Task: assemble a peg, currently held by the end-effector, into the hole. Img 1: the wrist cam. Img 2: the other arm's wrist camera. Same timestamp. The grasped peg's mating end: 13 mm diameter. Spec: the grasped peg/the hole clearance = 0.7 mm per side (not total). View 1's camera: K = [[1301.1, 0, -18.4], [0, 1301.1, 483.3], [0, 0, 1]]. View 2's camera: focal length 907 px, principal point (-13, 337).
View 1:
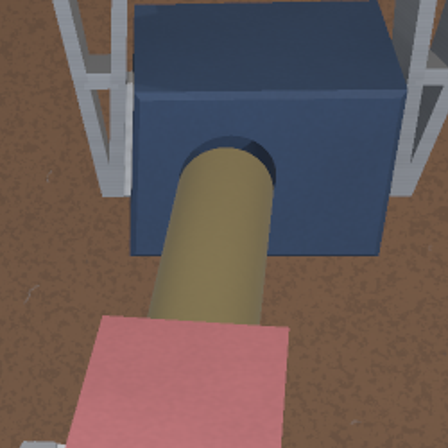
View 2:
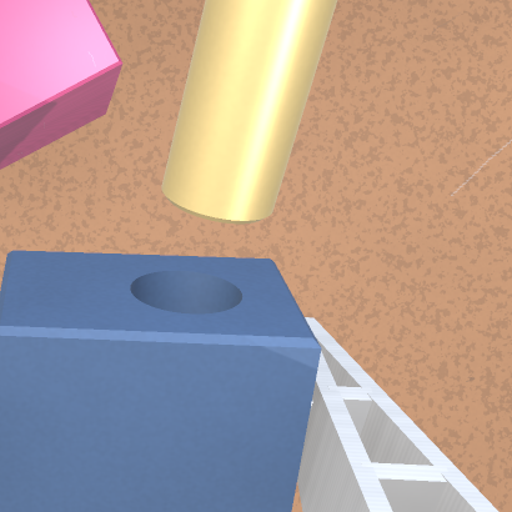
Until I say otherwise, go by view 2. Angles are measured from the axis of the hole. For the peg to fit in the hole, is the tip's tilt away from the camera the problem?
Yes
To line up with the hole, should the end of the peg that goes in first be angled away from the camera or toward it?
toward
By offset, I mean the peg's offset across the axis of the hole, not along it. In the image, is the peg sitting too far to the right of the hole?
Yes
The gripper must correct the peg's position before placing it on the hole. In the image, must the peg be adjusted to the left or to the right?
To the left
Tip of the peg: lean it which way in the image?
Right
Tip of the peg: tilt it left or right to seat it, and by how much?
Right by 8°
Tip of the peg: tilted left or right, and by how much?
Left by 8°
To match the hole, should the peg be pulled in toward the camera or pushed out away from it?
Pushed out
